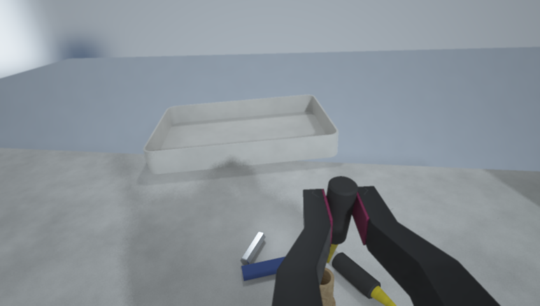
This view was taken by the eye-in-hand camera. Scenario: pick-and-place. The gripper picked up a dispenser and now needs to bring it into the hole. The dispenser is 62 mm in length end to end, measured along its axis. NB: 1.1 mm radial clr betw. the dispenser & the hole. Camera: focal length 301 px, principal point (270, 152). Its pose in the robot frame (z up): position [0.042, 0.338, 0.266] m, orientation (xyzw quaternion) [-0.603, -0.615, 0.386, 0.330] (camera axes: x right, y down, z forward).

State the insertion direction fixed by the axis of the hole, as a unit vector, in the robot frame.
[0.00, 0.00, -1.00]
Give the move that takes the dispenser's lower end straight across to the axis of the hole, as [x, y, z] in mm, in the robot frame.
[1.3, -3.5, 0.0]
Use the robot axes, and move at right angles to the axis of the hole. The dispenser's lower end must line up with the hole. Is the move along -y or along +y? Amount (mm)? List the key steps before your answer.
Move right ≈ -3.3 mm, along [0.14, 0.99, 0.00]
Move to the far side ≈ -1.8 mm, along [-0.99, 0.14, 0.00]
y: -3.3 × 0.99 + -1.8 × 0.14 = -3.5 mm
=> -y, 3.5 mm
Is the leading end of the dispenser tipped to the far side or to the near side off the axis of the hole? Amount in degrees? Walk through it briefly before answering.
Leading end at (327, 261)
50 mm back along its center line: (339, 202)
If it were straight, that would be at (330, 196)
The difference has a component of 4.7 px to the near side
At about 1.18 px/mm, that's 4.7 / 1.18 = 4.0 mm
Its upper end leans asin(4.0 / 50) = 5° that way, so its leading end points to the far side
=> Far side, 5°
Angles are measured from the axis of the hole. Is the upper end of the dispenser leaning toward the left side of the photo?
No
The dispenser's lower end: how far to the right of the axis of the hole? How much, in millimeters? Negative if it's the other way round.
3.3
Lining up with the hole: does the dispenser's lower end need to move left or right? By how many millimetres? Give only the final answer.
Left, 3.3 mm
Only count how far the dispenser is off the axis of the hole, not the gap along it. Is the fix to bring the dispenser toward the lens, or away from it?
Toward the lens, 1.8 mm.
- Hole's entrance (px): (321, 276)
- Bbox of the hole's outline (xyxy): [312, 269, 331, 284]
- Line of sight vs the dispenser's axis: 37°
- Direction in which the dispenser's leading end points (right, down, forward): [-0.02, 0.82, 0.57]
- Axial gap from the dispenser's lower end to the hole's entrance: 11.9 mm
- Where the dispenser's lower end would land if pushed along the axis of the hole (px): (327, 275)
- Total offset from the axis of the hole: 3.8 mm
